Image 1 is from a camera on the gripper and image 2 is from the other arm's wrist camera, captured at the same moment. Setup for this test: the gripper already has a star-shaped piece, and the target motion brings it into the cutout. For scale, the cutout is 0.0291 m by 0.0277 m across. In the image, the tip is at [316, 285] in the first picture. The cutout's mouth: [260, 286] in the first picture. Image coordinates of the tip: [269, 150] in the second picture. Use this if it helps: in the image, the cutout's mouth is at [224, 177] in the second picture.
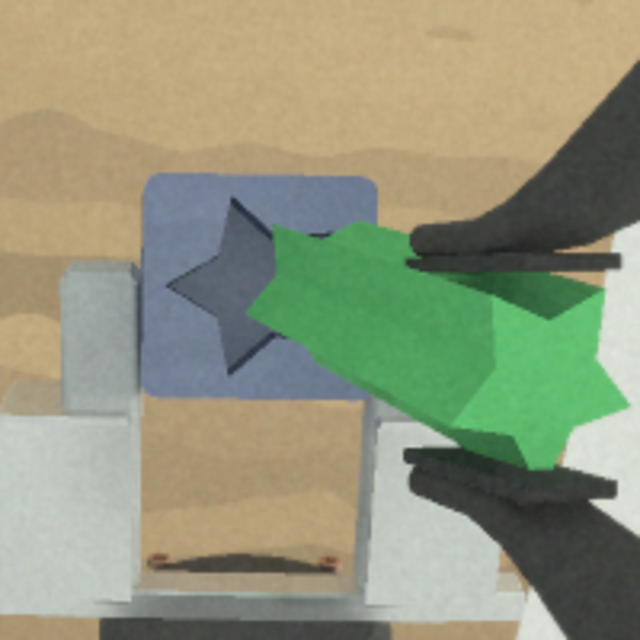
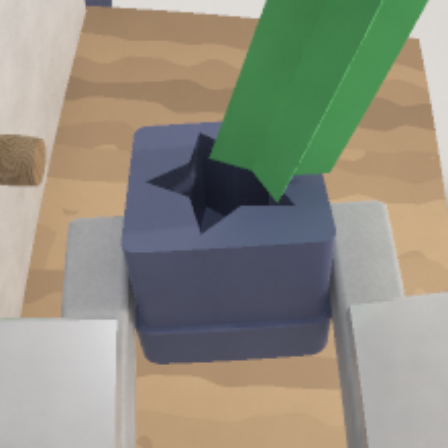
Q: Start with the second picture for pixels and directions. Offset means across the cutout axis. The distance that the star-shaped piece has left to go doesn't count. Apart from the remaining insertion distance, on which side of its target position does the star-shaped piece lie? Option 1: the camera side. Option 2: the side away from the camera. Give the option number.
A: 2

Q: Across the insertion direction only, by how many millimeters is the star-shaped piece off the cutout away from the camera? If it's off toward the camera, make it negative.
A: +1 mm

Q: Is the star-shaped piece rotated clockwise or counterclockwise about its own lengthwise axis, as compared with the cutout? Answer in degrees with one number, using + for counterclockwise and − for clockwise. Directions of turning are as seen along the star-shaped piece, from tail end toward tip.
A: 21

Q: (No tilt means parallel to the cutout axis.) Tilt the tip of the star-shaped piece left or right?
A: Right

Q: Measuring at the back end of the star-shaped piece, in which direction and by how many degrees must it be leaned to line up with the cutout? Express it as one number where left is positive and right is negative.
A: +17°

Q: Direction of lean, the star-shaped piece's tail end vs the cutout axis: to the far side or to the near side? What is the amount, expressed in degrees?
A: 8° to the near side
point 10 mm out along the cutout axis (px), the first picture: [262, 286]
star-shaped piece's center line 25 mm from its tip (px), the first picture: [381, 312]
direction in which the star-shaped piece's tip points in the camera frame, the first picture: [-0.25, -0.15, 0.96]
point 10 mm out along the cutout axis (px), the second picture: [222, 135]
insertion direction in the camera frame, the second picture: [0.05, 0.74, 0.67]
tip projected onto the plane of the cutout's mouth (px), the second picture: [269, 173]
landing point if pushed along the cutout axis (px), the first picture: [313, 285]

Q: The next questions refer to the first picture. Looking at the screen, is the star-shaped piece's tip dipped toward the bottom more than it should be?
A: No

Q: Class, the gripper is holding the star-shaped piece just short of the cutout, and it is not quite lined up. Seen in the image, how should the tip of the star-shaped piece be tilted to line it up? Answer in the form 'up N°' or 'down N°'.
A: down 9°
